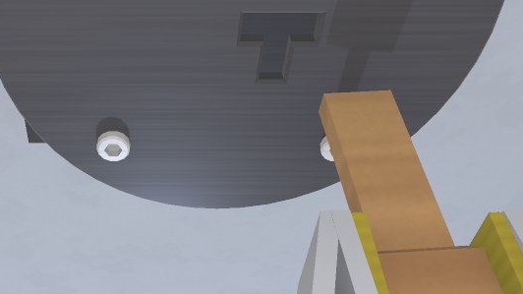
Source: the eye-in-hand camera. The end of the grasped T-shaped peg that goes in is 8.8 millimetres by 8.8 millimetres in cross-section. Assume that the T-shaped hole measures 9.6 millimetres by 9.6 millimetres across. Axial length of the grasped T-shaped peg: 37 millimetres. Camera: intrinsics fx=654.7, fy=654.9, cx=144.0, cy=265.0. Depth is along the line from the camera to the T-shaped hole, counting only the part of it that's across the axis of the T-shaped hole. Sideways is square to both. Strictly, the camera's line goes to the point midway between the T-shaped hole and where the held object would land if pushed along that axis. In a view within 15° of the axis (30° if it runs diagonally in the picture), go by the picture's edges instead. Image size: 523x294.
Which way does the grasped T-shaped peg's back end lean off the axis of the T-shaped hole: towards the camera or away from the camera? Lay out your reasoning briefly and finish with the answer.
If it were straight, the grasped T-shaped peg would be seen about 42° from end-on
It's seen about 48° from end-on
Its back end leans 48 - 42 = 6° away from the camera, so its tip points towards the camera
Answer: Away
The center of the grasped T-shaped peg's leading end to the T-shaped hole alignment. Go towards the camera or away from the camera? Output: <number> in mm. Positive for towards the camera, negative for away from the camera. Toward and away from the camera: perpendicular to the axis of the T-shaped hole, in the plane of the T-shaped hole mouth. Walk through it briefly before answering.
Tip at (348, 116), T-shaped hole at (277, 49)
Gap along the axis ≈ 3.3 mm
Pushed straight in, it lands at (343, 101)
Its miss has a component of 70.4 px away from the camera
Scale that way ≈ 6.11 px/mm
Offset = 70.4 / 6.11 = 11.5 mm
Answer: 11.5
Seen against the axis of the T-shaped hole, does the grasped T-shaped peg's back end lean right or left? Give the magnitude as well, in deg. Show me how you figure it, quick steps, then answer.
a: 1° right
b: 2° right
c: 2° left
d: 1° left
Tip at (348, 116)
20 mm back along its center line: (390, 237)
If it were straight, that would be at (382, 227)
The difference has a component of 6.3 px right
At about 9.15 px/mm, that's 6.3 / 9.15 = 0.7 mm
Its back end leans asin(0.7 / 20) = 2° that way, so its tip points left
Answer: b
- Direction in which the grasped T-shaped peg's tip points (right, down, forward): [-0.08, -0.83, 0.55]
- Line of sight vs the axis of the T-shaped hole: 35°
